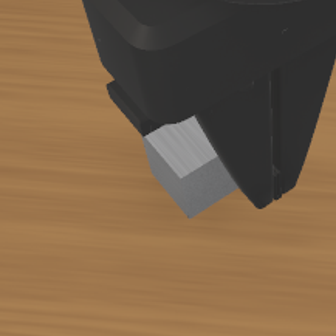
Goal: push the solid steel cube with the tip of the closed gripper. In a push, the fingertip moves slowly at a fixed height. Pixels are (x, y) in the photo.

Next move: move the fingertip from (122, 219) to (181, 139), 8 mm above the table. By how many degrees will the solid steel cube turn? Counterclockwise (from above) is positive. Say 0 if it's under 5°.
-53

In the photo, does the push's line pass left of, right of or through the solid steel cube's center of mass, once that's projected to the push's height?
Left of it

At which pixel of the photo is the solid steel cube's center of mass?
(195, 157)

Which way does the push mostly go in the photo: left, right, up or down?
up
